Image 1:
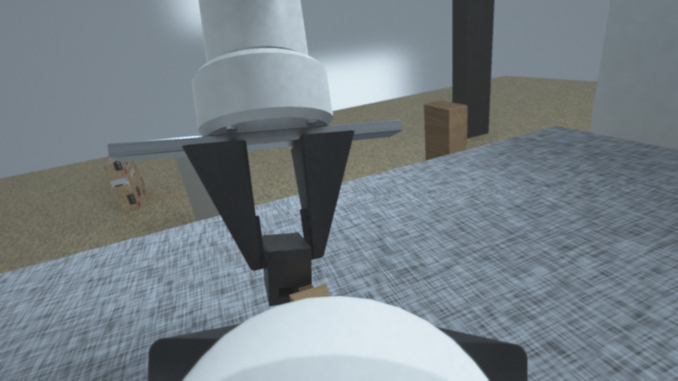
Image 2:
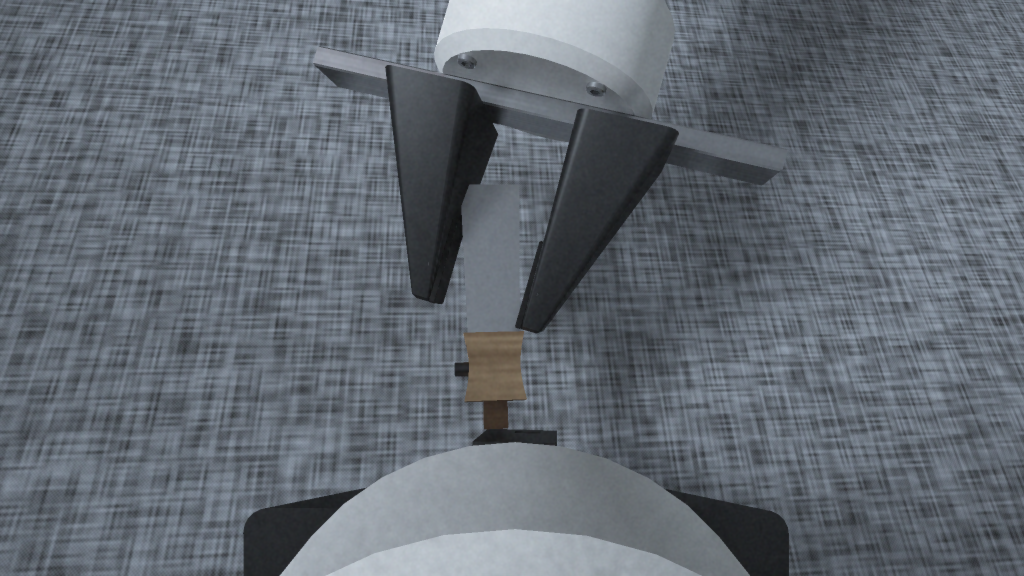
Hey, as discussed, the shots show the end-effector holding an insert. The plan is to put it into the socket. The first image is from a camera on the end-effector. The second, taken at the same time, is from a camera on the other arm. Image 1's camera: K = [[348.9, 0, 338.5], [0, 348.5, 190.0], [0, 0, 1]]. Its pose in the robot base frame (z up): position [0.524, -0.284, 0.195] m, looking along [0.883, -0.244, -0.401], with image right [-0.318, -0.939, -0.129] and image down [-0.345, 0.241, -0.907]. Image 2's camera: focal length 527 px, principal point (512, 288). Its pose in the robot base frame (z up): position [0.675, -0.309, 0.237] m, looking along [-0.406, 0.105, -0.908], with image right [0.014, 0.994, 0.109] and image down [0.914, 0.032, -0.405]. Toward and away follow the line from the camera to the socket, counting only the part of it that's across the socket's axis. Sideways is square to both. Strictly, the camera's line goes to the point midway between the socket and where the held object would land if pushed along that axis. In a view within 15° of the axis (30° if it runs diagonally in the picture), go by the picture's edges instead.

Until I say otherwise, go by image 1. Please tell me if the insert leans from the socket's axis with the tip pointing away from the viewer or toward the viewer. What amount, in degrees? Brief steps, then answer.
If it were straight, the insert would be seen about 23° from end-on
It's seen about 30° from end-on
Its back end leans 30 - 23 = 7° away from the viewer, so its tip points toward the viewer
Answer: 7 degrees toward
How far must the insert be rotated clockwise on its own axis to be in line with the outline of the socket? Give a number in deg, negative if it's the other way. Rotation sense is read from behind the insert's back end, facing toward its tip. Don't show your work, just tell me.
10
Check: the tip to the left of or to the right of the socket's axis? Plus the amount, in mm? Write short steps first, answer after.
Tip at (305, 289), socket at (286, 292)
Gap along the axis ≈ 0.7 mm
Pushed straight in, it lands at (305, 289)
Its miss has a component of 18.5 px to the right
Scale that way ≈ 2.29 px/mm
Offset = 18.5 / 2.29 = 8.1 mm
Answer: 8.1 mm right
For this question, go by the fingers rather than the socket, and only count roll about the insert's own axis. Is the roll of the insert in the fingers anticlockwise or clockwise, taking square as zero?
Anticlockwise
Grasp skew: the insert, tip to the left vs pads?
Yes
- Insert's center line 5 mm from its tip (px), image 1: (308, 294)
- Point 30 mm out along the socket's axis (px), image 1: (296, 322)
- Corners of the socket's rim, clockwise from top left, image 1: (278, 288), (293, 286), (294, 295), (278, 297)
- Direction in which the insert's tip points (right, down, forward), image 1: [-0.33, -0.18, 0.93]
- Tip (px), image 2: (496, 428)
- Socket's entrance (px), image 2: (527, 432)
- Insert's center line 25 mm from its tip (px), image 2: (493, 336)
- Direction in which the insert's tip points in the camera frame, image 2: [0.03, 0.97, -0.24]
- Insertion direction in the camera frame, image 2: [-0.02, 0.99, -0.15]
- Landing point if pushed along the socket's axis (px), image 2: (495, 431)
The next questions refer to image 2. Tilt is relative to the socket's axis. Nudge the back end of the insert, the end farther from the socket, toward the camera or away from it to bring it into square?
Toward the camera
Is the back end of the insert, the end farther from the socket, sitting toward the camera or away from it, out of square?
Away from it
